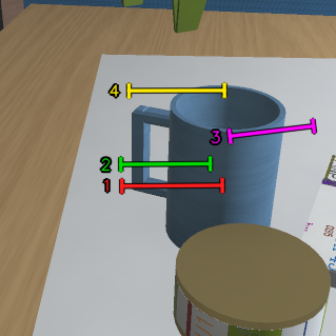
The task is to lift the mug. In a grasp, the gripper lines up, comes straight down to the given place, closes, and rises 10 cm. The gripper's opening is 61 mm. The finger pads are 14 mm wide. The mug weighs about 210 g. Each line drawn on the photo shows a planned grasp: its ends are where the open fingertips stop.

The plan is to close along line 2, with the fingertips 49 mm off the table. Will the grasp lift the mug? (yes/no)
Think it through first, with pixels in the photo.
Open fingertips: (120, 164) and (210, 163)
Way in: clear.
The fingers overlap it by 46 mm from their tips.
Width at the pads: 6 mm
Once gripped, the pads press on it about 10° from head-on.
Weight: about 210 g
Center of mass: (212, 176), 28 mm horizontally from the middle of where it's gripped
The pads can hold that.
Answer: yes
